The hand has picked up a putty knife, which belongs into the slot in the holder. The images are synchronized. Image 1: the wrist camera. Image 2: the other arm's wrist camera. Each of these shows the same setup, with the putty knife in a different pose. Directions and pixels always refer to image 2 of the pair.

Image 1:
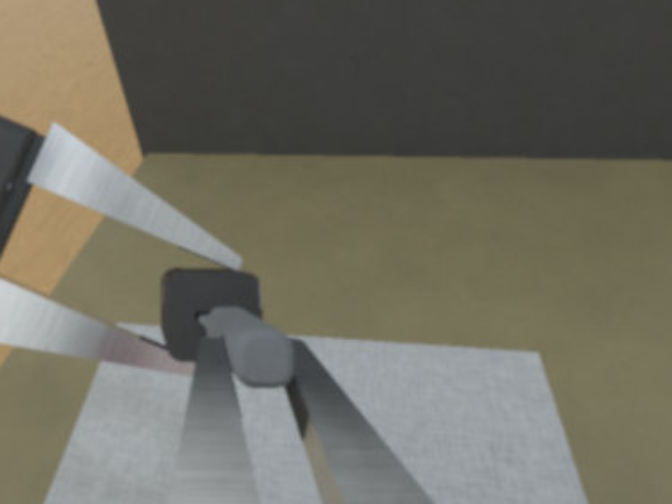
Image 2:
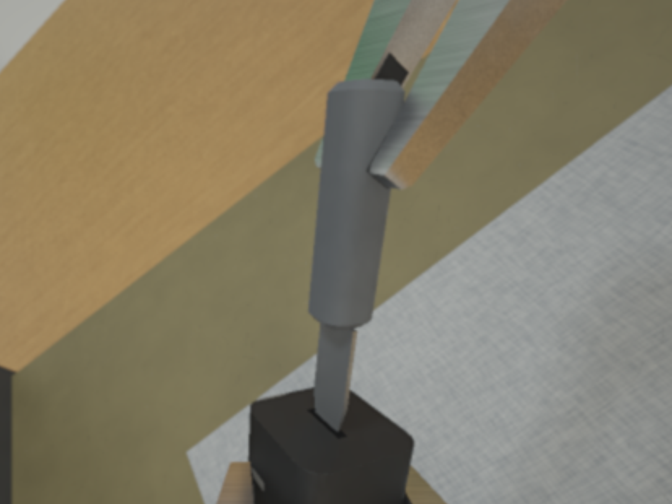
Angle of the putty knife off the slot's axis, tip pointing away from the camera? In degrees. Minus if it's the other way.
0

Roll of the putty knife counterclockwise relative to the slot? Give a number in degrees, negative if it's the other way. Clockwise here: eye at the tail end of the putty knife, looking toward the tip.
0

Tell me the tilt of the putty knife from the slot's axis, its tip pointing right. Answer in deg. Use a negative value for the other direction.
0

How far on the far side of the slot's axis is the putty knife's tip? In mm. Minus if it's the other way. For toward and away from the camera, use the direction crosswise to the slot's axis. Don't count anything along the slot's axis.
-0.1

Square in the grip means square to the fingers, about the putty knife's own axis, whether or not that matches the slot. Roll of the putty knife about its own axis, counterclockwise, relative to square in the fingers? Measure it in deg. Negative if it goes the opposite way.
1

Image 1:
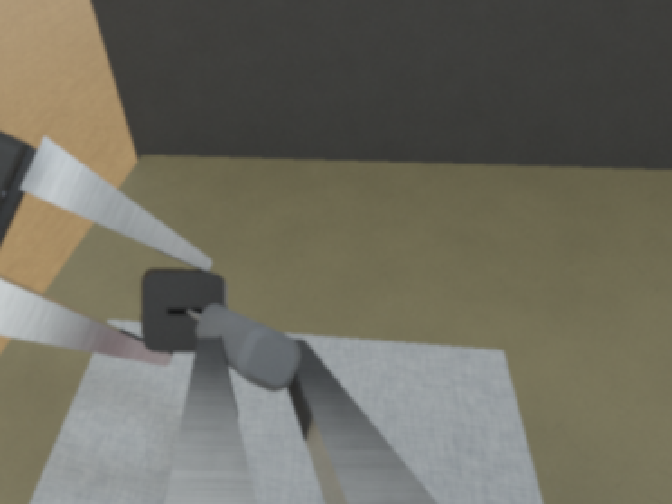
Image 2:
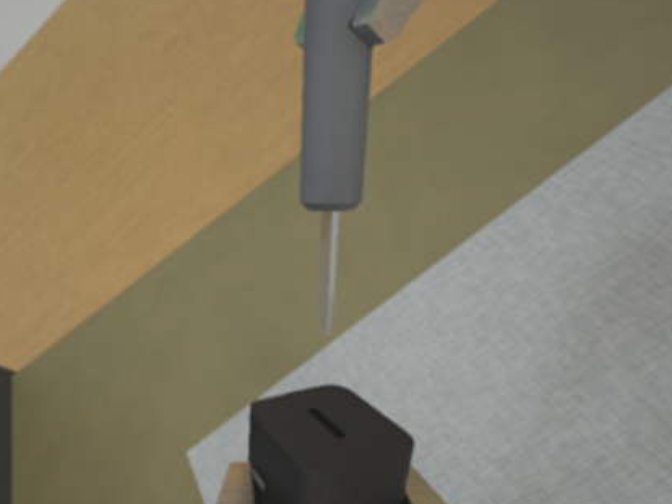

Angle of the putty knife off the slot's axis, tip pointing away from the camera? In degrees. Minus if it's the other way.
-4

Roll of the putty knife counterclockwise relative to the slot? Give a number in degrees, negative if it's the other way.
-23

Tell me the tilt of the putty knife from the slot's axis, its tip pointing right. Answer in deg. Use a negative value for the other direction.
3

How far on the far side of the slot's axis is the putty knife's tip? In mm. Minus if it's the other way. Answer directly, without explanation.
1.5

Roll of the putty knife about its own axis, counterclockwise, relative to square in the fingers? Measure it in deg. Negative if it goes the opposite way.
-23

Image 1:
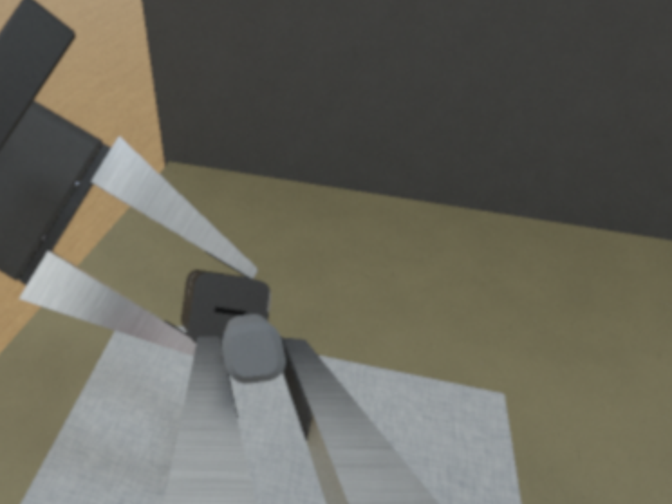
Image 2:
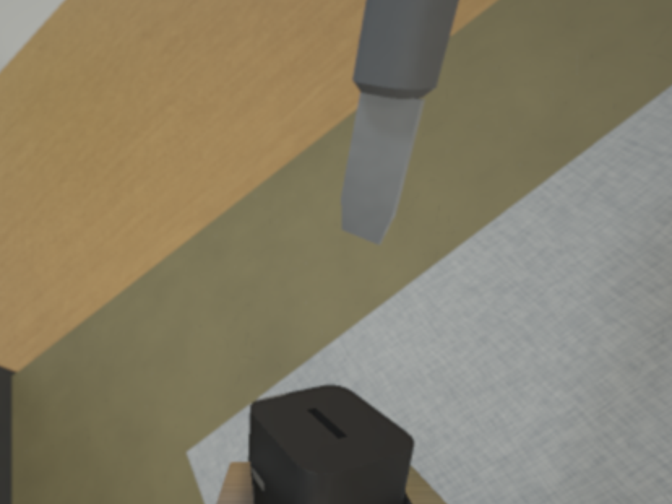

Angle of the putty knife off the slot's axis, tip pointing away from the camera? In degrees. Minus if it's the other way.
11

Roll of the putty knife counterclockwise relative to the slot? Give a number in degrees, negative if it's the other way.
17

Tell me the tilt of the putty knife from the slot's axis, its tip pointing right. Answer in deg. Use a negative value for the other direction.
-5

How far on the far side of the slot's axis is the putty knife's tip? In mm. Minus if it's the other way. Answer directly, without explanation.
-1.2

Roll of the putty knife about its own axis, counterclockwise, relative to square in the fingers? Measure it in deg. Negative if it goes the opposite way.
10

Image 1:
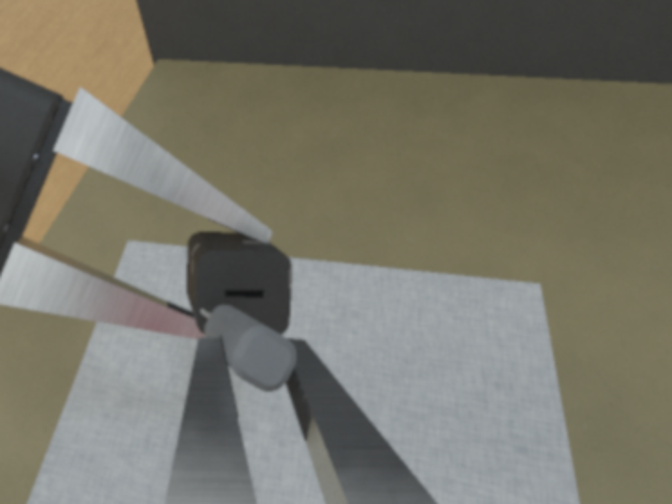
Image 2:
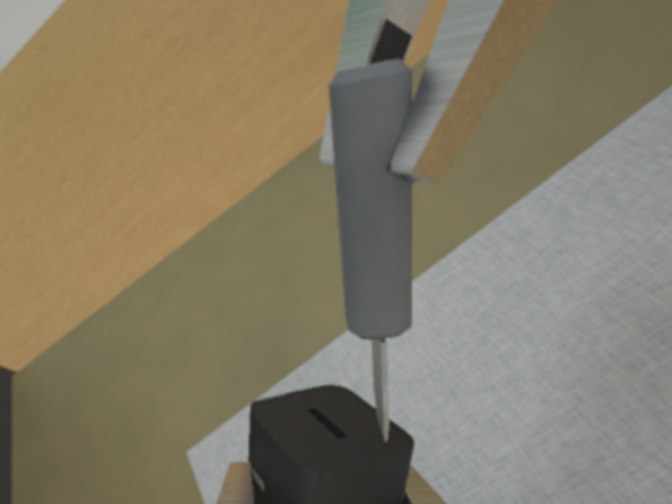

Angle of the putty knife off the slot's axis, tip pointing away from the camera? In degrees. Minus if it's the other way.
8

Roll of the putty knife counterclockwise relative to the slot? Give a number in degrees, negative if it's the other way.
-29

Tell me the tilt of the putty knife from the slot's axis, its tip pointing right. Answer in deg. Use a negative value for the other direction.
9

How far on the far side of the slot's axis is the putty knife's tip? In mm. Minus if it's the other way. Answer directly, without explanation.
-4.2

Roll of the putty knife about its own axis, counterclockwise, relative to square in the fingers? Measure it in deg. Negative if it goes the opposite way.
-29

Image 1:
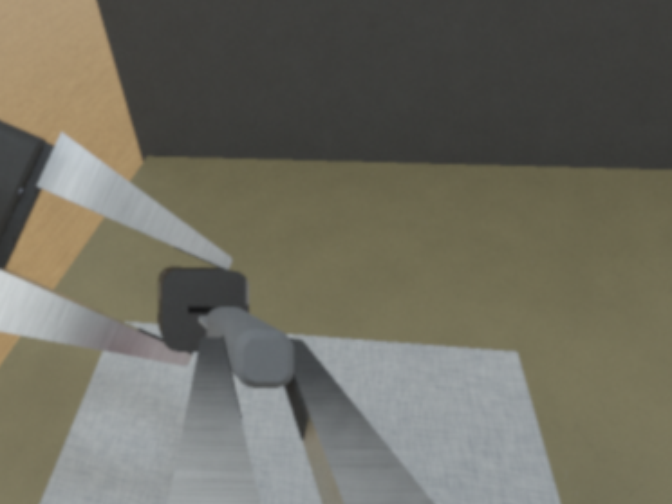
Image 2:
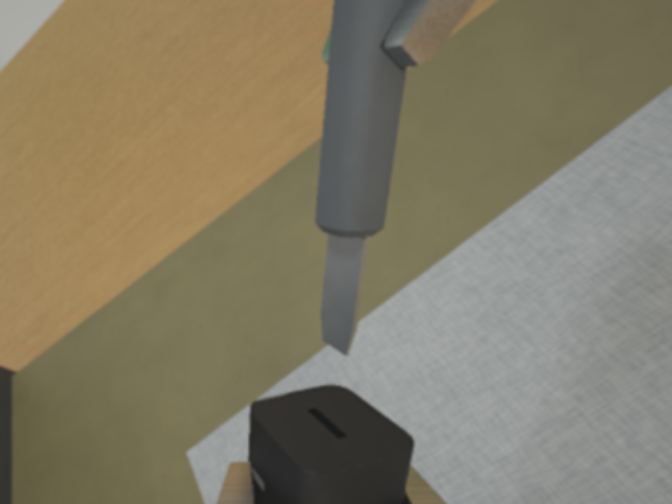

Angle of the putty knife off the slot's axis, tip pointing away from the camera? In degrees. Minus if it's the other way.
0

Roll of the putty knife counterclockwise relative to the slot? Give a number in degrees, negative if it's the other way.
0

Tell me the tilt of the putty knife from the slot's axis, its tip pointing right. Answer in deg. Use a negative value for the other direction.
0

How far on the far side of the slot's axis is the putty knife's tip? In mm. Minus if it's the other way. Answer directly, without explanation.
0.0

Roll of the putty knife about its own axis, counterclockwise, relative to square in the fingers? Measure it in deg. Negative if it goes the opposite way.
0
